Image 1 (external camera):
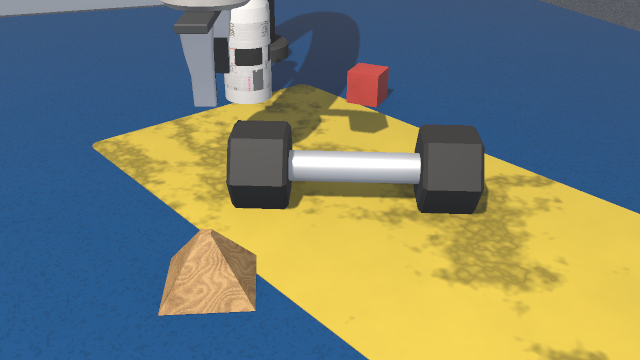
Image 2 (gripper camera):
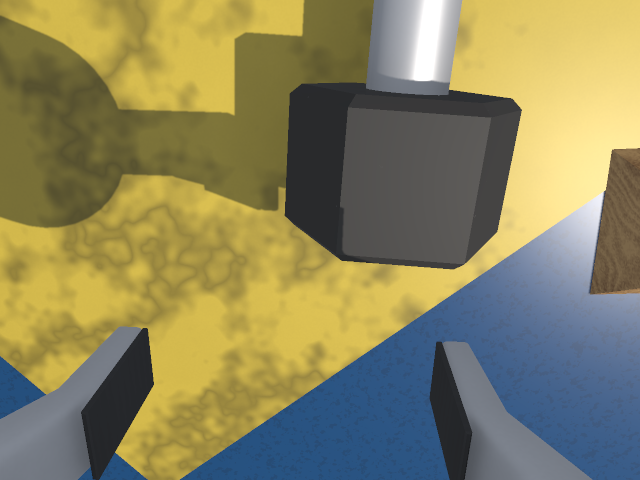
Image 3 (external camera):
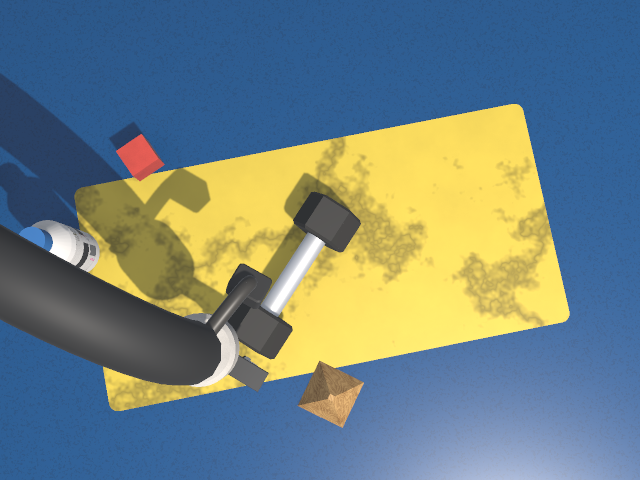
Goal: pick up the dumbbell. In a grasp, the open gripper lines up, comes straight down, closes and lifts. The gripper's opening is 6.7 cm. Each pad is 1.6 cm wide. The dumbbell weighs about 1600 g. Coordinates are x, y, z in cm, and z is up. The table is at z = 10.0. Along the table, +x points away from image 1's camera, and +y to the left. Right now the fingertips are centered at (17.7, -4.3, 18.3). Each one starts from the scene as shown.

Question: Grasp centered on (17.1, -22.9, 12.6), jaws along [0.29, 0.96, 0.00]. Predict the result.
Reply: It slips out of the fingers as they lift.

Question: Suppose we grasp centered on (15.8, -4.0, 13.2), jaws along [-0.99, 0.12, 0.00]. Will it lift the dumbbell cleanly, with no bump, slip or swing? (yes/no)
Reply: no

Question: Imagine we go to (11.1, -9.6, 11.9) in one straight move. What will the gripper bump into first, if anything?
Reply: The dumbbell
